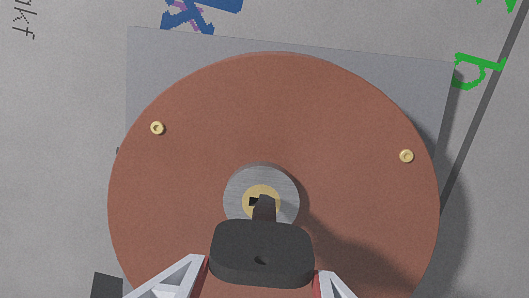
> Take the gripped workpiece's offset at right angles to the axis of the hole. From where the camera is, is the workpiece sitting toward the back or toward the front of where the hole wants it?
front

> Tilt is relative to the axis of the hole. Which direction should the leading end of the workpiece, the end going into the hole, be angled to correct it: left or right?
right
